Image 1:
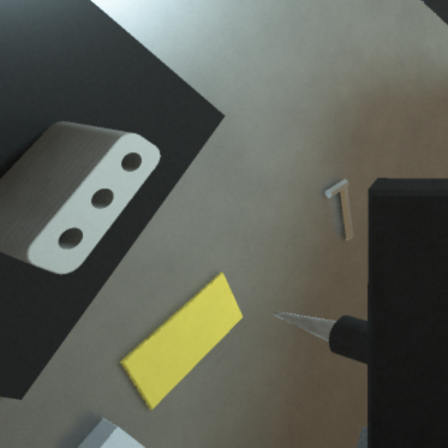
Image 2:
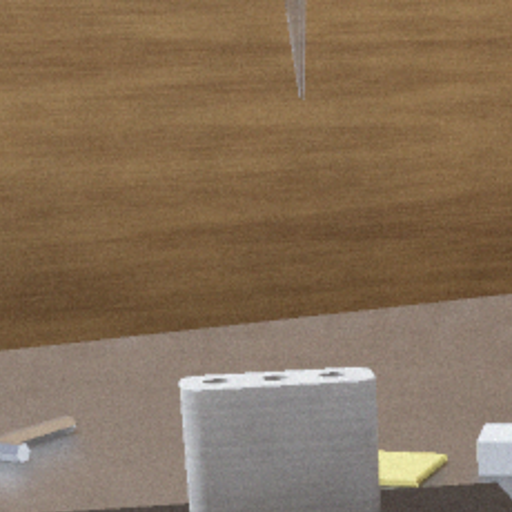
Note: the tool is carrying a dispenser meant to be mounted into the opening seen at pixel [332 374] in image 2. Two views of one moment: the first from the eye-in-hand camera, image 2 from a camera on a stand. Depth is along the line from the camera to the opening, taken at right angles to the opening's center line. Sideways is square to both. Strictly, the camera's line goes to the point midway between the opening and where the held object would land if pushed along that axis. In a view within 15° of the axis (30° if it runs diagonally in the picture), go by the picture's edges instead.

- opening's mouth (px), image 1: [70, 238]
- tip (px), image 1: [275, 313]
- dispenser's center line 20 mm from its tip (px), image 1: [324, 328]
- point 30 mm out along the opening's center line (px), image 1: [128, 258]
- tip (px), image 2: [301, 98]
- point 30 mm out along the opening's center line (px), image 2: [326, 249]
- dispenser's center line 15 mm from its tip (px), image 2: [297, 34]
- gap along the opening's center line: 63.4 mm
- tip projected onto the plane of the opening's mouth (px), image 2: [314, 354]
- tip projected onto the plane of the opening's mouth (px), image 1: [147, 268]
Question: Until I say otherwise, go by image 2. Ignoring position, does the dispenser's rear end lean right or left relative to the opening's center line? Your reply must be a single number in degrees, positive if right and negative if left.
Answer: -1
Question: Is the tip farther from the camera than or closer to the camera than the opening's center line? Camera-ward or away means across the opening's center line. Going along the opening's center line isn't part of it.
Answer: farther
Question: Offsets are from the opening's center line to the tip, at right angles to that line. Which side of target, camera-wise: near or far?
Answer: Far.
